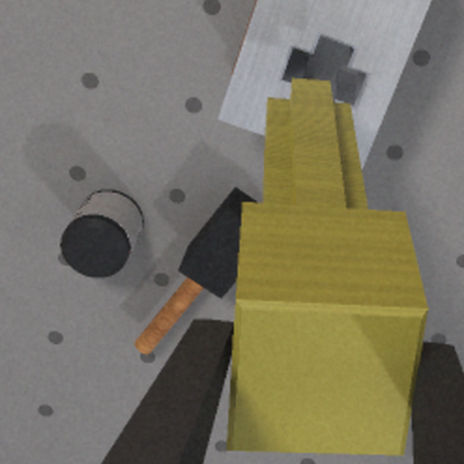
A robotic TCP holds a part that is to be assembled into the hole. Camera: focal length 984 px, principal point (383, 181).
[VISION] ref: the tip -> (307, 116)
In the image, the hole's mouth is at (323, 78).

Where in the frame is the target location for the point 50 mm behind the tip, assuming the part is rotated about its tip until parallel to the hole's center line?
(288, 203)
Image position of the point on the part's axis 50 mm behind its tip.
(313, 211)
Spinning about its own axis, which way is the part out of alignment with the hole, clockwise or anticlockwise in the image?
It's out anticlockwise.
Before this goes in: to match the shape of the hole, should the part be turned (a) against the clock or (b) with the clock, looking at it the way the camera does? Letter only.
b
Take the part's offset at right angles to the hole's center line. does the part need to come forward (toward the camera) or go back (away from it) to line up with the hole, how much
forward, 4 mm
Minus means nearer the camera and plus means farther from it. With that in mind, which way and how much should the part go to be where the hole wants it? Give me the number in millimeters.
-4 mm
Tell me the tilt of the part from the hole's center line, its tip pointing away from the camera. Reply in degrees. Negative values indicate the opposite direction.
-1
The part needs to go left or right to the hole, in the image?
Right
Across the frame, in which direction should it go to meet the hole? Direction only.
right
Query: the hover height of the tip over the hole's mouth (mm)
20 mm
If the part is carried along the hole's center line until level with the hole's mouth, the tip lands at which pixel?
(313, 89)
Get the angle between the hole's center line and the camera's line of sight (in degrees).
19°
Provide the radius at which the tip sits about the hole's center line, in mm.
4 mm
